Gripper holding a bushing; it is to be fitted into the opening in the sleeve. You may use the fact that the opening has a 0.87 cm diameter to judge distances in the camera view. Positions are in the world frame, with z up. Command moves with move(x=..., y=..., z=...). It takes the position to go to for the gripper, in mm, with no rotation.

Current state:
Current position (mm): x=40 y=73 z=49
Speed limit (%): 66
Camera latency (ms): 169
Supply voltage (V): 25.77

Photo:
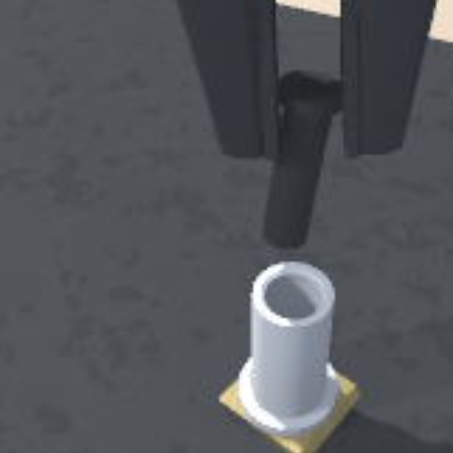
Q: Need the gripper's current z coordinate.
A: 49

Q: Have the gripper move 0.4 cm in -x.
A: move(x=36, y=73, z=49)

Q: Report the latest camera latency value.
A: 169 ms
